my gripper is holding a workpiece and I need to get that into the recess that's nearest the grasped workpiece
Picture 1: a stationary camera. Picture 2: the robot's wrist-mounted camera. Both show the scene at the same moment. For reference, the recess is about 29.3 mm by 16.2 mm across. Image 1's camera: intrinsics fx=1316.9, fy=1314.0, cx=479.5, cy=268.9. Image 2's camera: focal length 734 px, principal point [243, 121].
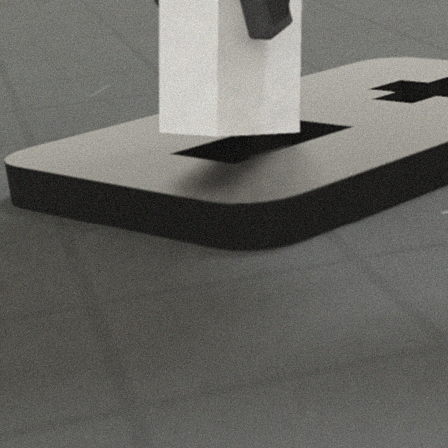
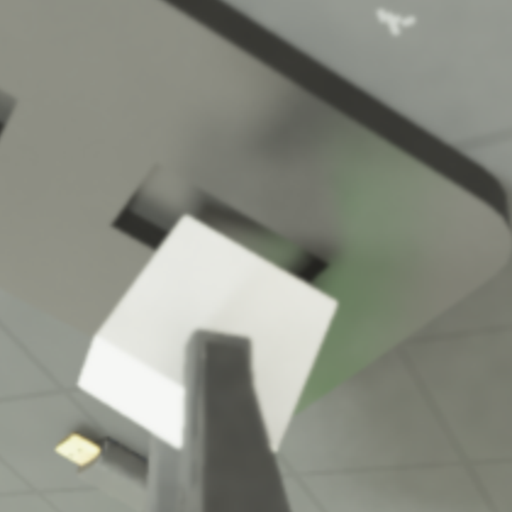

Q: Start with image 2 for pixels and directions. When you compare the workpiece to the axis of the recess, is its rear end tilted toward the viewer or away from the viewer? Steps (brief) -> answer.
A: If it were straight, the workpiece would be seen about 50° from end-on
It's seen about 49° from end-on
Its rear end leans 50 - 49 = 1° toward the viewer, so its leading end points away from the viewer
Answer: toward

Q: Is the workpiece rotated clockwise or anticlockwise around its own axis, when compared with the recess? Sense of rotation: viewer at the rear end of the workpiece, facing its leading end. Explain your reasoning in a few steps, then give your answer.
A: Across its leading end, its midline runs from [175, 240] to [321, 325]
Matched to the recess, that would run from [181, 230] to [312, 333]
So it's rolled about 12° anticlockwise
Answer: anticlockwise

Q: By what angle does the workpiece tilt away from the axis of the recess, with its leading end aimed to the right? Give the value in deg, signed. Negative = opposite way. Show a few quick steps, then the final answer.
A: Leading end at [247, 282]
20 mm back along its center line: [186, 389]
If it were straight, that would be at [215, 403]
The difference has a component of 31.4 px to the left
At about 7.98 px/mm, that's 31.4 / 7.98 = 3.9 mm
Its rear end leans asin(3.9 / 20) = 11° that way, so its leading end points to the right
Answer: 11

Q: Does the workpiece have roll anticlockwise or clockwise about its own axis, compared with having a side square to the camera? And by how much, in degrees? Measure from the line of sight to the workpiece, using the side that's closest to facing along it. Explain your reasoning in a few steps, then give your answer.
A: Across its leading end, its midline runs from [175, 240] to [321, 325]
Square to the camera, that would run from [175, 239] to [320, 325]
So it's rolled about 1° anticlockwise
Answer: anticlockwise, 1°

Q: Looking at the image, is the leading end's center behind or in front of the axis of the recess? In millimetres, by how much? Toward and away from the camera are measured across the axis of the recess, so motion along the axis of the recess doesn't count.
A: behind, 3.0 mm

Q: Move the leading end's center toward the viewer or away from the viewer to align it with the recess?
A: toward
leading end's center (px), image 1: [232, 132]
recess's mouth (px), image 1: [264, 139]
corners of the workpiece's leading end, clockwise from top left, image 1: [159, 132], [245, 128], [299, 131], [217, 136]
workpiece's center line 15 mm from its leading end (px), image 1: [232, 43]
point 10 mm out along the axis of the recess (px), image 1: [258, 83]
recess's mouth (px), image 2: [217, 244]
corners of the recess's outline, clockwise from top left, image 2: [155, 162], [331, 264], [272, 316], [109, 225]
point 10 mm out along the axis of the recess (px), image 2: [201, 297]
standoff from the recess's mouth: 2.6 mm
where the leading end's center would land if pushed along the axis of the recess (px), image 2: [250, 268]
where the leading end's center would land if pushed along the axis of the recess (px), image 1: [233, 147]

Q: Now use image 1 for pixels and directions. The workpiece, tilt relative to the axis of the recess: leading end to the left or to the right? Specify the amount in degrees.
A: left, 7°

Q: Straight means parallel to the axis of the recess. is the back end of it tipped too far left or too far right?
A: right
